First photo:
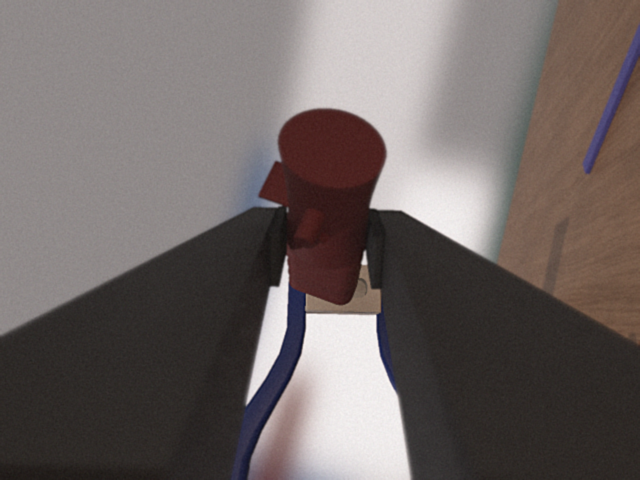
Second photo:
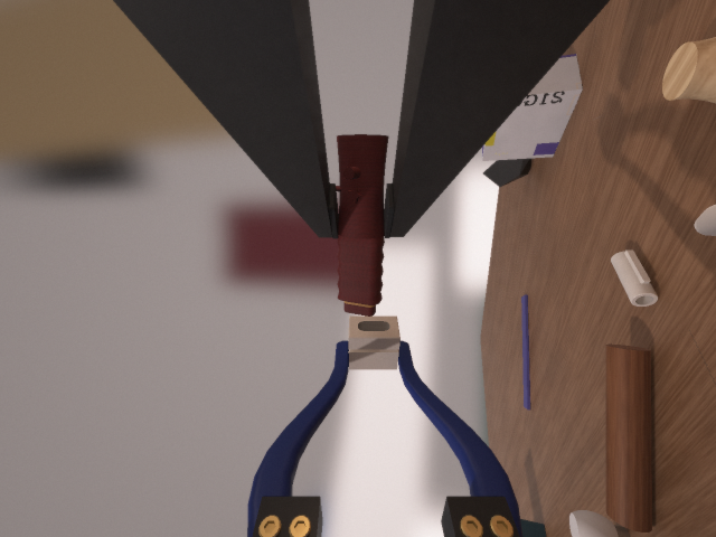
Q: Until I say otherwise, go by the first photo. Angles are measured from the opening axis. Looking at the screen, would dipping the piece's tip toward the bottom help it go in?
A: No

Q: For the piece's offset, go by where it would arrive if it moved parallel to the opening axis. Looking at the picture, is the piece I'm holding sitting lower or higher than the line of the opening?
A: lower

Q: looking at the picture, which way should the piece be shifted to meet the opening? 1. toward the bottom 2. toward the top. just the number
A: 2

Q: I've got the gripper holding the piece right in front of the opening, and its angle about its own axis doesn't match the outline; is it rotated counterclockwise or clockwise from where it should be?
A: It's rotated 20° clockwise from where it should be.

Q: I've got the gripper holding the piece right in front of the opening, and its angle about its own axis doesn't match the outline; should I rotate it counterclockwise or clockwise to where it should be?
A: Rotate it 20° counterclockwise.

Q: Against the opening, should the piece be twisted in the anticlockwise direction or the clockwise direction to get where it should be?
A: anticlockwise

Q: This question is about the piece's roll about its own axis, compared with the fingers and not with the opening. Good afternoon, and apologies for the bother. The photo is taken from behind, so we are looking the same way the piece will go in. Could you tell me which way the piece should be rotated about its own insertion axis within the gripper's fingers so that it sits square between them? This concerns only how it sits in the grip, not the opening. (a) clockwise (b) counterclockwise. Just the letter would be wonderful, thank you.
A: b

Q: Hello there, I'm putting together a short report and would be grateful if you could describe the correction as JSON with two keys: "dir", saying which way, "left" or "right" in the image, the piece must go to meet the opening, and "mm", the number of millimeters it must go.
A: {"dir": "right", "mm": 7}
